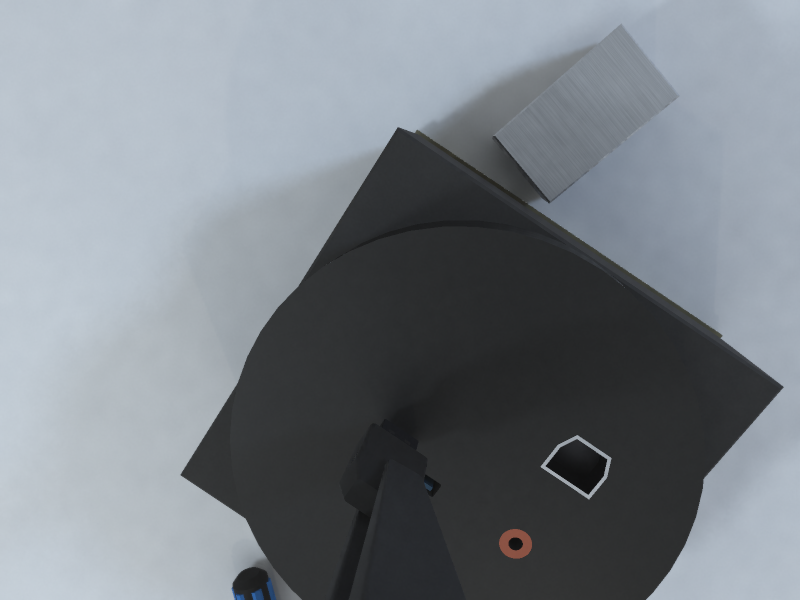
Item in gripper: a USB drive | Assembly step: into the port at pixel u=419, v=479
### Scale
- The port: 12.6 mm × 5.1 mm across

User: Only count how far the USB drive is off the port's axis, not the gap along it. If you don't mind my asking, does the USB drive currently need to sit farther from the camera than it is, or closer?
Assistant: farther

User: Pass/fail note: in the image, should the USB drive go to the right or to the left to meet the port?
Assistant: To the right

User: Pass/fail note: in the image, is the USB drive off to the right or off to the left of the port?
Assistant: Off to the left

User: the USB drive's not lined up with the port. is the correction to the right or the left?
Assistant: to the right
